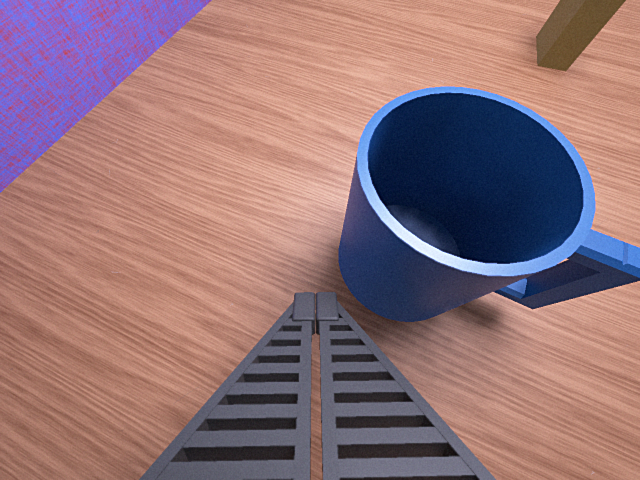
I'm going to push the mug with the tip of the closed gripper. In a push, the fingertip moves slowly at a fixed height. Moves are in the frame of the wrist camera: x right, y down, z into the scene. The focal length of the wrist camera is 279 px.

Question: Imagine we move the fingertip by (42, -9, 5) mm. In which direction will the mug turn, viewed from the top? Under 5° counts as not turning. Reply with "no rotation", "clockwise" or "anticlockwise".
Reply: anticlockwise
